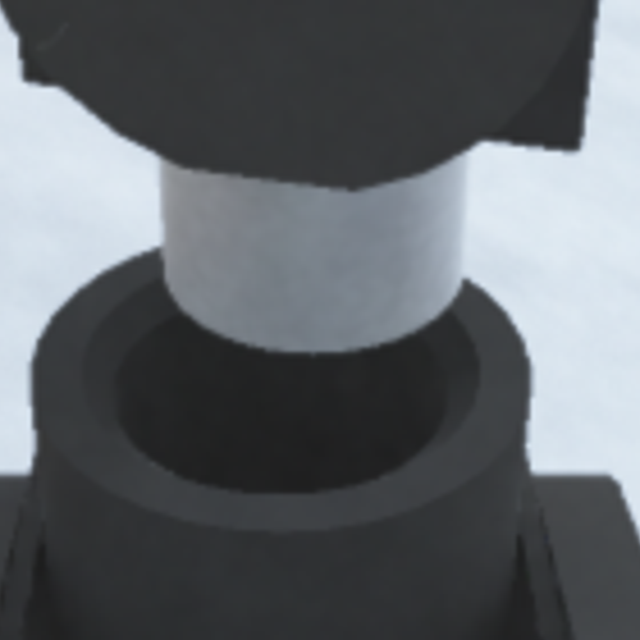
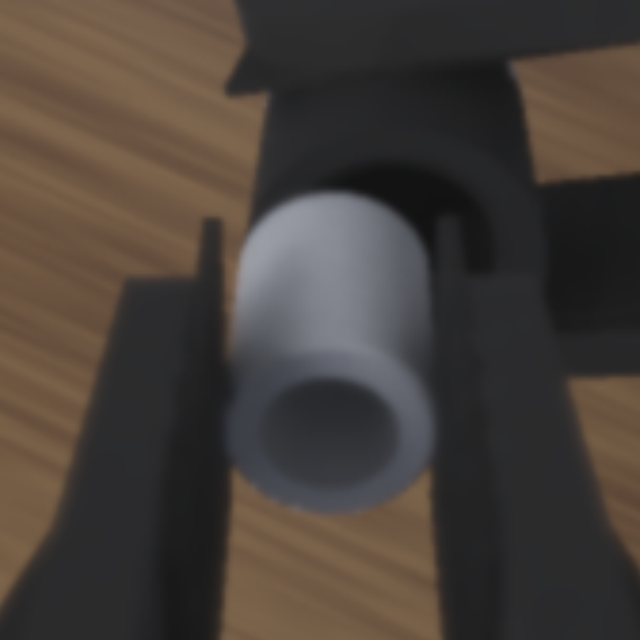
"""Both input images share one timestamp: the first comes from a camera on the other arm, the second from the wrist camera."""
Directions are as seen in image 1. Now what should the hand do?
Shift the held item 1.4 mm left and 3.9 mm to the near side. Then guide it straight in.
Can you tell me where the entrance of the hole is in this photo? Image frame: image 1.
(280, 364)
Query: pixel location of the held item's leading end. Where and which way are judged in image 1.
(314, 261)
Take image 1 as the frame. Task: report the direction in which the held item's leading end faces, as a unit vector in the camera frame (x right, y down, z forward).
[0.02, 0.77, 0.64]
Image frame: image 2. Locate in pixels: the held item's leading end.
(333, 276)
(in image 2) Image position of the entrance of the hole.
(394, 265)
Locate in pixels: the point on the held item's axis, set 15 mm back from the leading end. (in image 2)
(330, 409)
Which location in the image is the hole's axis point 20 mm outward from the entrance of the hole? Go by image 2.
(395, 440)
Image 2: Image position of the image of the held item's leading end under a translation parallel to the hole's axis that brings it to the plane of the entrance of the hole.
(334, 258)
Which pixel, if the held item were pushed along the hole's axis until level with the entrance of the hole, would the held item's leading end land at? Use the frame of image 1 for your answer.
(313, 309)
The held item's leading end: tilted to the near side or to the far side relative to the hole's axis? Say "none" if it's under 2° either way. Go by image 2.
none
